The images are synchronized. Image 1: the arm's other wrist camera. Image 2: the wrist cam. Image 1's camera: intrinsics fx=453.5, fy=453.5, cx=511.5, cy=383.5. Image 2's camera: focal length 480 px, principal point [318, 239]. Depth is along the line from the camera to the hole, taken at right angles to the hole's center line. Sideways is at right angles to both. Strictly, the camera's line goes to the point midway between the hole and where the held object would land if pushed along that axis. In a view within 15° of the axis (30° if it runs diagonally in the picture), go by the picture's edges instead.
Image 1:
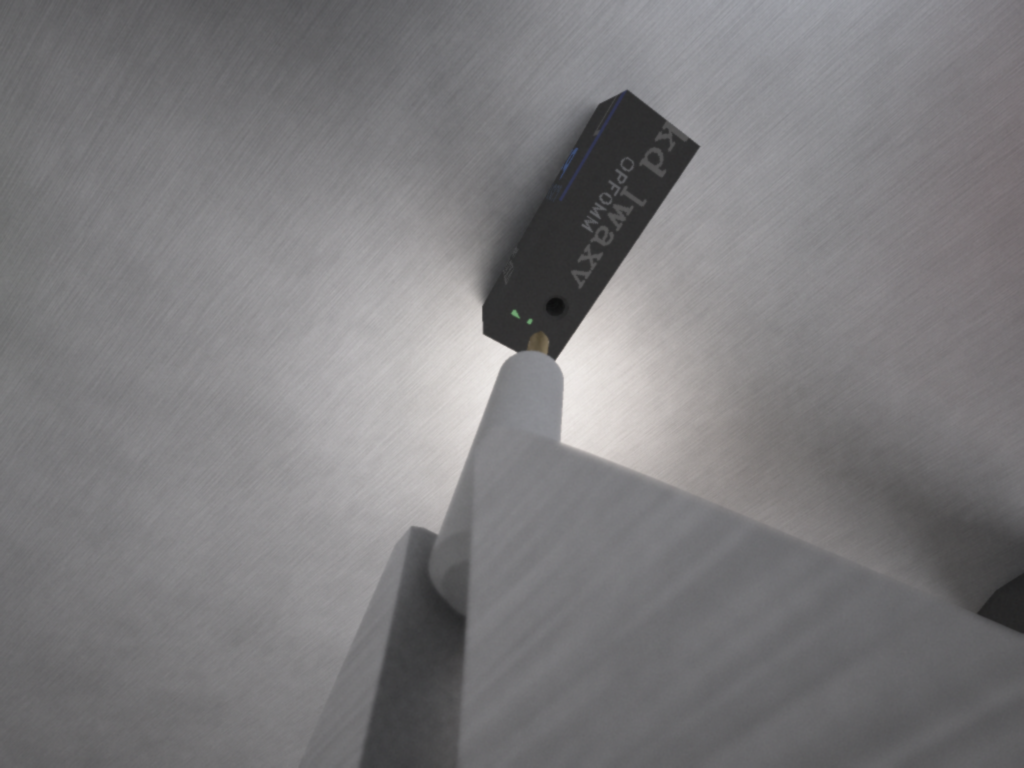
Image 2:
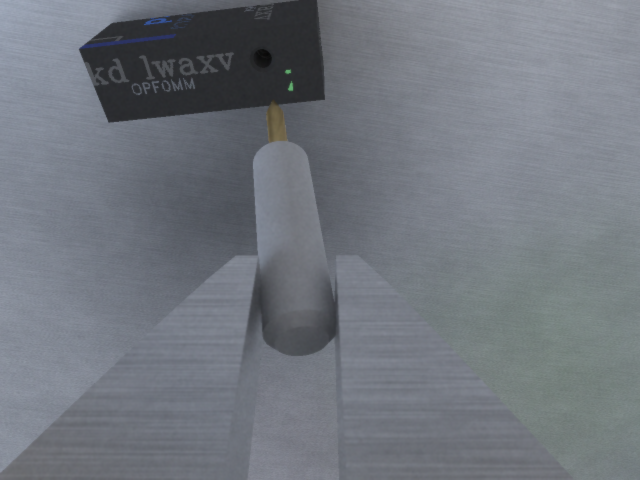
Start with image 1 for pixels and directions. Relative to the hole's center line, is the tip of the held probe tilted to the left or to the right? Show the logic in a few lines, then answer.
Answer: Tip at [541, 332]
30 mm back along its center line: [530, 382]
If it were straight, that would be at [559, 380]
The difference has a component of 26.5 px to the left
At about 4.9 px/mm, that's 26.5 / 4.9 = 5.4 mm
Its rear end leans asin(5.4 / 30) = 10° that way, so its tip points to the right
Answer: Right
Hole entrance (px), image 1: [555, 307]
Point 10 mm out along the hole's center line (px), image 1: [561, 317]
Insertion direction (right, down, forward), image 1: [-0.06, -0.43, 0.90]
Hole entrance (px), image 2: [262, 59]
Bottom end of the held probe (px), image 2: [273, 100]
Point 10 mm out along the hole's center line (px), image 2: [259, 70]
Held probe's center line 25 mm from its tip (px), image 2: [279, 152]
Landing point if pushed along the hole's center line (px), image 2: [277, 76]
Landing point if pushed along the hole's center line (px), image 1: [532, 310]
